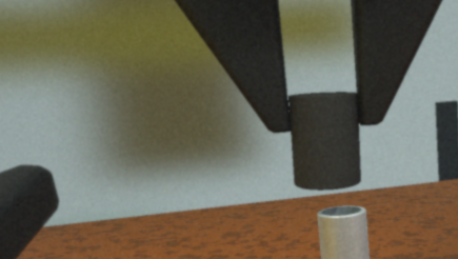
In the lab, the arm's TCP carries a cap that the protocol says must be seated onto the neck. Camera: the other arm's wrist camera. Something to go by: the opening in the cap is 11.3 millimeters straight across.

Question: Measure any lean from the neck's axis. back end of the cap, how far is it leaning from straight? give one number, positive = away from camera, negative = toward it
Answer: -3°
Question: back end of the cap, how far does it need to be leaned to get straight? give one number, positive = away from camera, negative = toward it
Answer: +3°
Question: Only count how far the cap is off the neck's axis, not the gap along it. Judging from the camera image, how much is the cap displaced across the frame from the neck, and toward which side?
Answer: 2.5 mm toward the left
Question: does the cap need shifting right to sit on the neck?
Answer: yes
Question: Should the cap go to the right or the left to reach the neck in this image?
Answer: The right
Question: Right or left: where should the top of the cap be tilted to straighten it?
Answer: left
